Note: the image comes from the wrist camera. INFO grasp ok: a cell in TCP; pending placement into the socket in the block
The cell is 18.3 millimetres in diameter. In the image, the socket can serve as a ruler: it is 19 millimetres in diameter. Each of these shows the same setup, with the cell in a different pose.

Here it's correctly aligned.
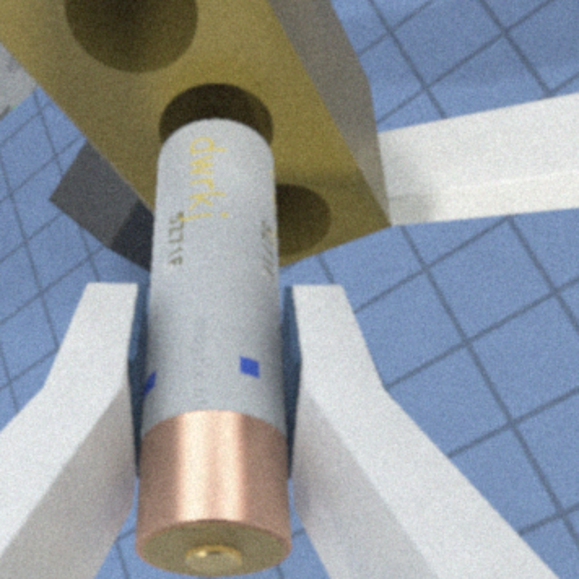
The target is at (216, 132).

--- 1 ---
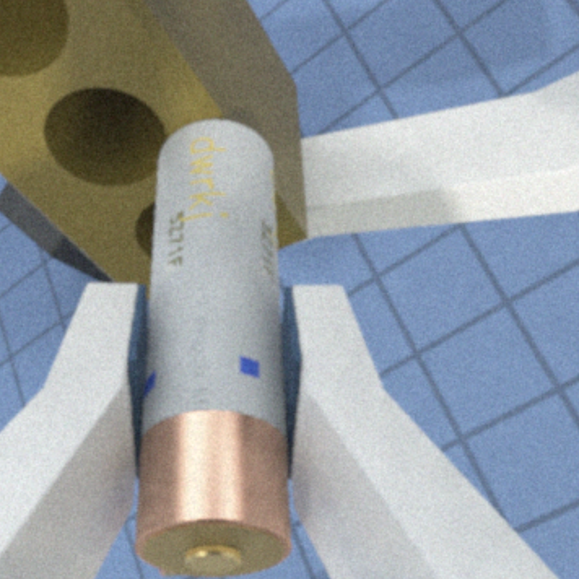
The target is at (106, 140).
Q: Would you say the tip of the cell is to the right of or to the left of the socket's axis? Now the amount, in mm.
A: Right, 17.4 mm

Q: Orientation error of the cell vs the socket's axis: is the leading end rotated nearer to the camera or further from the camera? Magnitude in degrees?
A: 0°

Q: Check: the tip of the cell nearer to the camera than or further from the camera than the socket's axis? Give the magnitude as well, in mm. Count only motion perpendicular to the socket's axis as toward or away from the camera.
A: Further, 2.9 mm

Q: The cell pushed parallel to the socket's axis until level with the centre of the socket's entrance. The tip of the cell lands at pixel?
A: (216, 164)

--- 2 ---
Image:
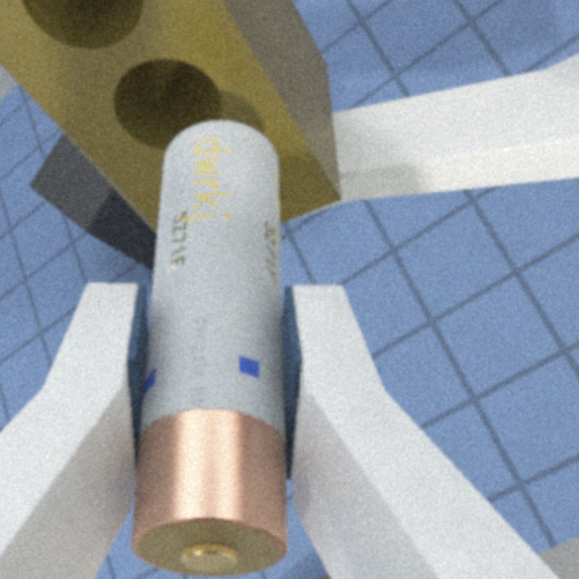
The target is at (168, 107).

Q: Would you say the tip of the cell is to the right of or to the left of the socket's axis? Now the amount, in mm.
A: Right, 9.2 mm

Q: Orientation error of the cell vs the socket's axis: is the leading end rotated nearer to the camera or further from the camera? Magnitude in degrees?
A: 0°

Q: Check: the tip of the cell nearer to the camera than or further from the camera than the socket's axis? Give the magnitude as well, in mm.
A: Nearer, 2.9 mm

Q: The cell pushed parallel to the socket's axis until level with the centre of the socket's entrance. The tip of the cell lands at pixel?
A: (221, 95)

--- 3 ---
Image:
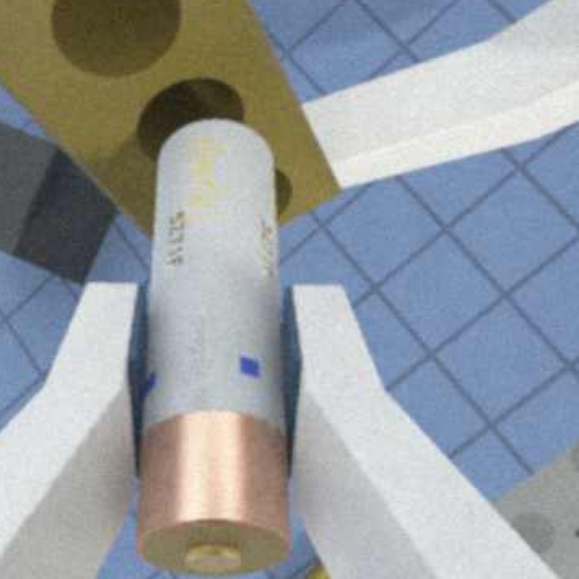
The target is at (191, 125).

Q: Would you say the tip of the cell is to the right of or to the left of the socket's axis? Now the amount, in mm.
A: Right, 1.5 mm

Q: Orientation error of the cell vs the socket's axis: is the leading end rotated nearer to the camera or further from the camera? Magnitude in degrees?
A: Further, 7°

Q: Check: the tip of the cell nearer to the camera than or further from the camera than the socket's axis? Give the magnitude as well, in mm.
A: Nearer, 1.9 mm

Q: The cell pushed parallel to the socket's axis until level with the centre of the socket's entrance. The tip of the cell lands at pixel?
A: (196, 114)

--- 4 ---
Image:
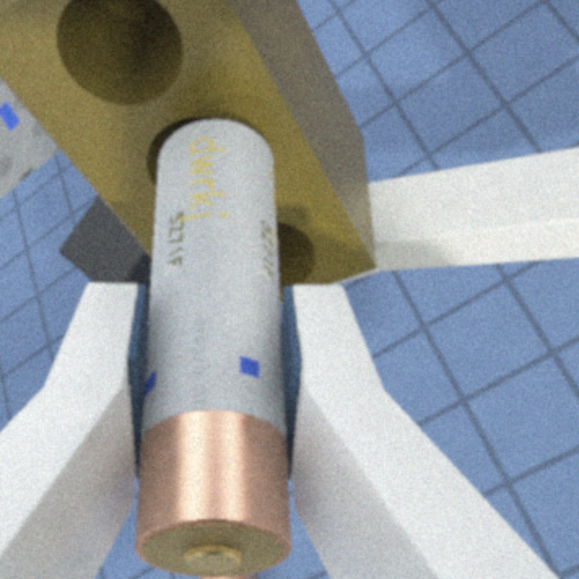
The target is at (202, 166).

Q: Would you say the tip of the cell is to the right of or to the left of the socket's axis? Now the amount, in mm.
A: Right, 2.3 mm

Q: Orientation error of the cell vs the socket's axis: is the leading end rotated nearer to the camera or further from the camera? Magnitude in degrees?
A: Nearer, 5°

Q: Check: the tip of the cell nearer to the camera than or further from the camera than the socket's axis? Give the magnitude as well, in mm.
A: Nearer, 5.4 mm

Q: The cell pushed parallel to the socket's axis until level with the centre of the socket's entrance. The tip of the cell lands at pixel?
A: (218, 140)

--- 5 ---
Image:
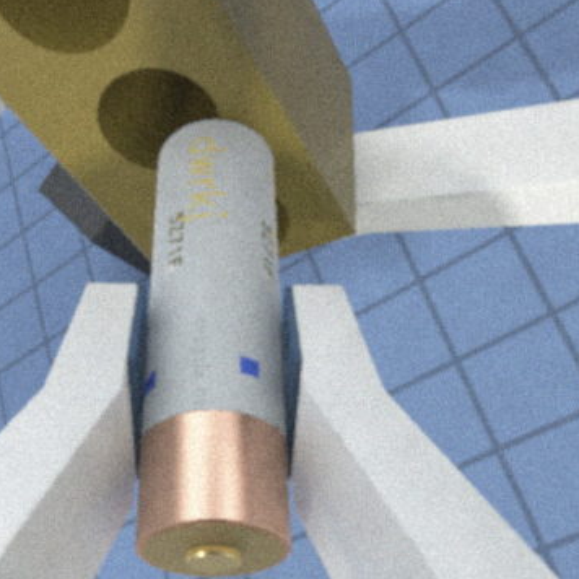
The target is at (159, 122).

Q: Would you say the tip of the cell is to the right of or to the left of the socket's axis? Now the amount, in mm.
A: Right, 9.7 mm

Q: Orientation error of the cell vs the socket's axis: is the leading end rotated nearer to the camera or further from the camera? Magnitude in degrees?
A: Further, 1°

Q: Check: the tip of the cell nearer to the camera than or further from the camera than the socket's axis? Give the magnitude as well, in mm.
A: Further, 5.8 mm

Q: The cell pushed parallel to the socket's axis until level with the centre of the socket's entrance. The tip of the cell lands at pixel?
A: (216, 162)

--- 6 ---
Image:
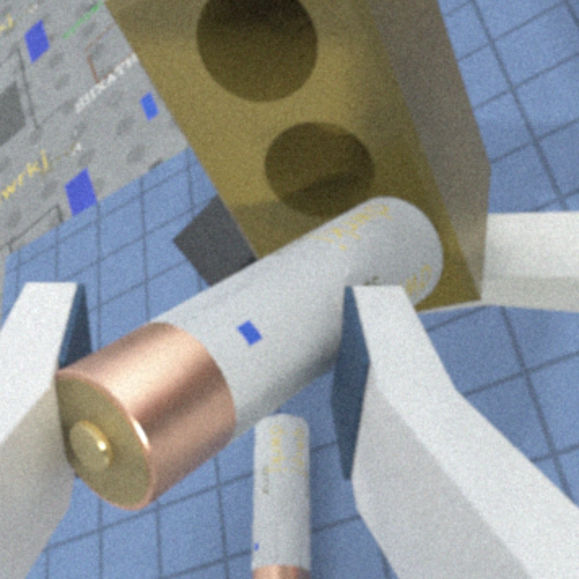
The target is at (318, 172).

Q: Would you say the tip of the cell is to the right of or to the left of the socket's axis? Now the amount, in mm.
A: Right, 15.1 mm

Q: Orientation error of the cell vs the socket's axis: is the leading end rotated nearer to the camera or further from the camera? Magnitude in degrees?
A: Further, 11°

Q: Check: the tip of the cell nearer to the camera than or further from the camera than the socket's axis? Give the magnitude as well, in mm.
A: Further, 4.2 mm

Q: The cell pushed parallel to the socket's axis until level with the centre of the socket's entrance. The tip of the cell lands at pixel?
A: (400, 210)

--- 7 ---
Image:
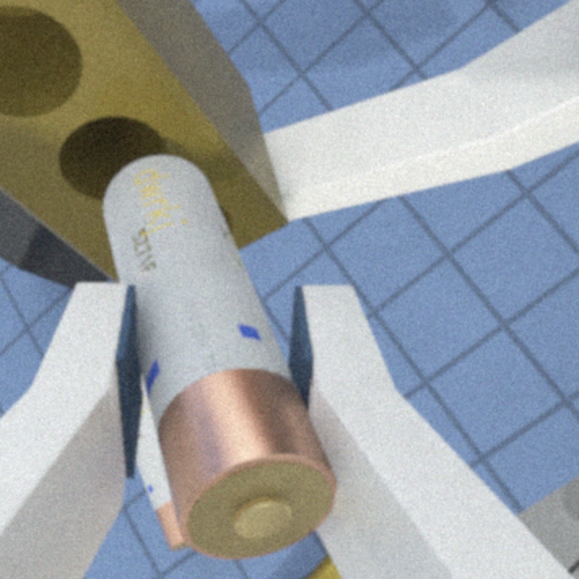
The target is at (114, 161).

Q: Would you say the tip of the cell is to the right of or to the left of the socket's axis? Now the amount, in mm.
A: Right, 6.1 mm

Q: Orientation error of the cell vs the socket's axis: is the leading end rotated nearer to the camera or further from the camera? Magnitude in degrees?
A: Further, 14°

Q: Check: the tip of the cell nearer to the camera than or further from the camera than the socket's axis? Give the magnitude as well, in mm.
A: Nearer, 0.2 mm

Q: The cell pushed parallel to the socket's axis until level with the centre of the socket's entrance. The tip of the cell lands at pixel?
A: (148, 155)
